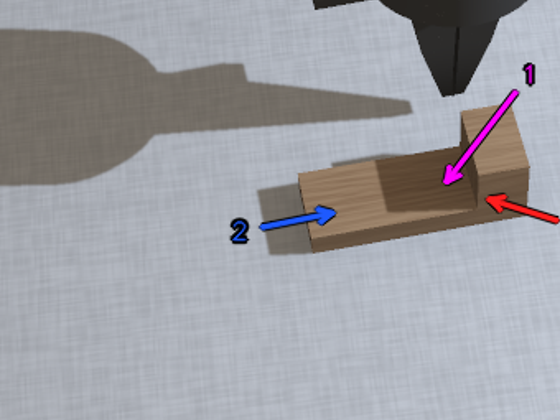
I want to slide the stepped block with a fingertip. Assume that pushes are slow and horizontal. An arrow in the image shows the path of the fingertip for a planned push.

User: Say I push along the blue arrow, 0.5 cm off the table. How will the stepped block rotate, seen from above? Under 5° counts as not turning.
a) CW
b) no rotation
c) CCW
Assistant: b
